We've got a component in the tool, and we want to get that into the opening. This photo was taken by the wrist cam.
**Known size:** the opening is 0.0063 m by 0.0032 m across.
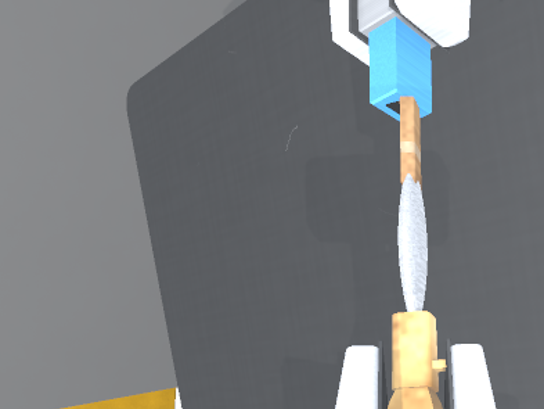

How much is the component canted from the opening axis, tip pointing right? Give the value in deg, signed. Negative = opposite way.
0
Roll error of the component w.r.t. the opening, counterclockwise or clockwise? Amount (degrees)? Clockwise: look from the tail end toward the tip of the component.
clockwise, 26°
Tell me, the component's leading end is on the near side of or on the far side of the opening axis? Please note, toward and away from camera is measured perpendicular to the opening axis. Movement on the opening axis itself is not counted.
near side
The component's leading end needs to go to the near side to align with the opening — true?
no
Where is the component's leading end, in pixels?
(410, 103)
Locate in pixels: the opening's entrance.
(401, 109)
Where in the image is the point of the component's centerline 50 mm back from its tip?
(415, 356)
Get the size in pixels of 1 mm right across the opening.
5.1
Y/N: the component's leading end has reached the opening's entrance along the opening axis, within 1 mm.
yes
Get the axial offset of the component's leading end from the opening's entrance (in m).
0.000 m
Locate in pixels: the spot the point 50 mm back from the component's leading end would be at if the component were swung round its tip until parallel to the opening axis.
(415, 356)
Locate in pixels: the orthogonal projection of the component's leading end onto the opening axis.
(401, 110)
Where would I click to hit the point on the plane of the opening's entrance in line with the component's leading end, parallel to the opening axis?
(410, 102)
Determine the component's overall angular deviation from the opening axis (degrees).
0°
